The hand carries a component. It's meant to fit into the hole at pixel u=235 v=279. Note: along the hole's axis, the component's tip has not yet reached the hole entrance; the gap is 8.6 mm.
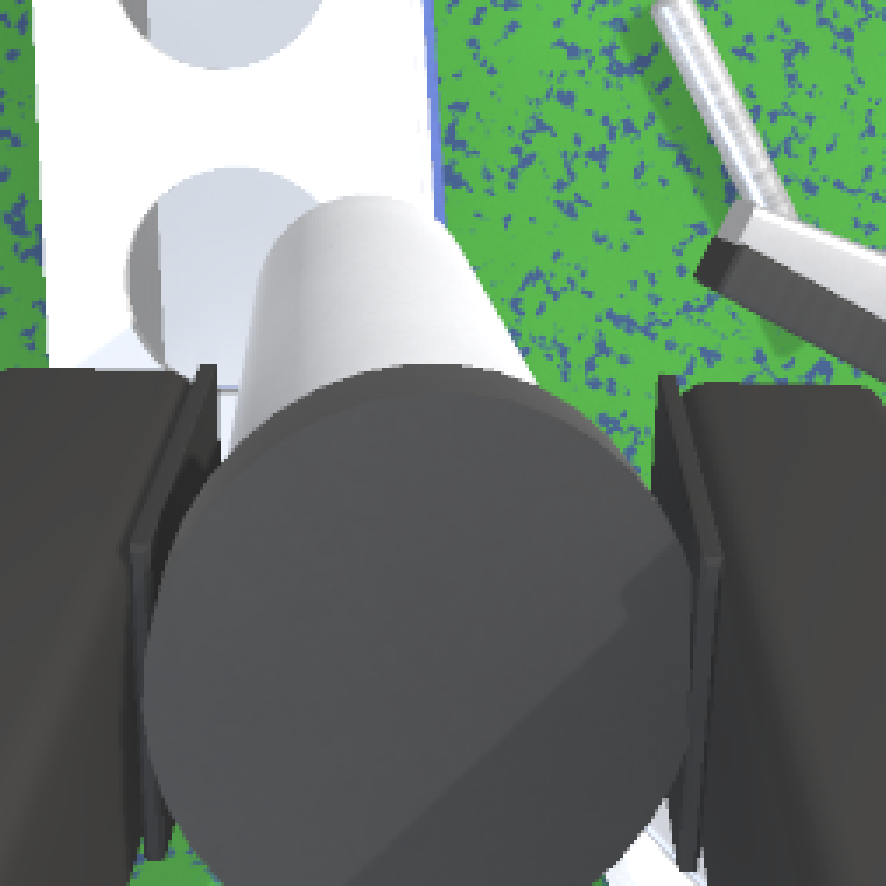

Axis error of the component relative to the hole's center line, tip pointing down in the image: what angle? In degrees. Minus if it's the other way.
-3
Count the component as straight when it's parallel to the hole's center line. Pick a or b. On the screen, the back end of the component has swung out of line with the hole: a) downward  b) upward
a
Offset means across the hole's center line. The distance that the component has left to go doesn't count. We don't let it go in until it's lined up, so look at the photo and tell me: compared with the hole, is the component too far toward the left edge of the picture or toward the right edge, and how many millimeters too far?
Toward the right edge, 16.4 mm
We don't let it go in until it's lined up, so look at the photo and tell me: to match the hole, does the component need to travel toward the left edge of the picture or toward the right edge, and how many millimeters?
Toward the left edge, 16.4 mm
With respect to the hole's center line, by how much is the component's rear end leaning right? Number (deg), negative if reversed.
7
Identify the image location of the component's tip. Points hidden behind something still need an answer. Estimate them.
(364, 300)
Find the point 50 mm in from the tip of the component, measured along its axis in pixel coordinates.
(392, 458)
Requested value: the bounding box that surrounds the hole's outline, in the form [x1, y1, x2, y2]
[123, 166, 348, 393]
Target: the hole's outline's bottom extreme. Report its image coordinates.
(235, 394)
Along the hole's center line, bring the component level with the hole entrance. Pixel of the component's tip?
(370, 286)
